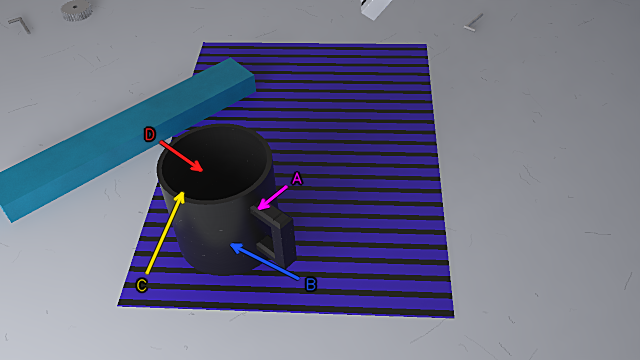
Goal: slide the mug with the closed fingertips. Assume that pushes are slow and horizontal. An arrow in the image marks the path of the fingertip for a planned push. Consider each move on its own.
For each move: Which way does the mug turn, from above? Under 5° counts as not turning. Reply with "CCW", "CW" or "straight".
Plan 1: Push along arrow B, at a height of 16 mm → CW
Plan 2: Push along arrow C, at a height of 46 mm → CW
